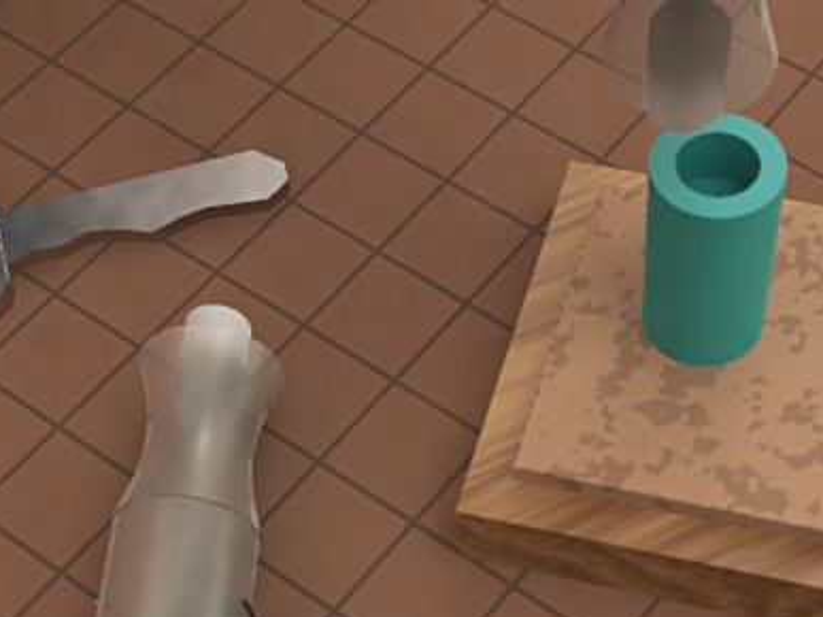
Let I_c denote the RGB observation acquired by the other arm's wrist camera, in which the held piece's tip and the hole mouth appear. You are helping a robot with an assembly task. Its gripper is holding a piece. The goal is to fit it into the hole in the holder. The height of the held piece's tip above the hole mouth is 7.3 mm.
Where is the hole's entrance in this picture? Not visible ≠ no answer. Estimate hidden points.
(717, 164)
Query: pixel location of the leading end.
(683, 105)
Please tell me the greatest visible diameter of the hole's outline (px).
86
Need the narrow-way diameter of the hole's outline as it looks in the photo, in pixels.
65
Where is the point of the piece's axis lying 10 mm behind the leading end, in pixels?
(691, 17)
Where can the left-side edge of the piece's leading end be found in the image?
(644, 102)
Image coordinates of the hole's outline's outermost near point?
(715, 197)
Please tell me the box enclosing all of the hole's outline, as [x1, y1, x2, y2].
[675, 132, 761, 197]
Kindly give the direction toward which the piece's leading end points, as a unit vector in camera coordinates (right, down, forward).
[0.00, 0.44, 0.90]
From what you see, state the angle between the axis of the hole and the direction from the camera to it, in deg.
43
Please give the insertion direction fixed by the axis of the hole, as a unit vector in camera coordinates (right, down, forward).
[0.02, 0.46, 0.89]
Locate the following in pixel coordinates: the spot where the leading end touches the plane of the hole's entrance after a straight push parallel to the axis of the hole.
(679, 163)
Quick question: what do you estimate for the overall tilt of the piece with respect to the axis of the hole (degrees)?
2
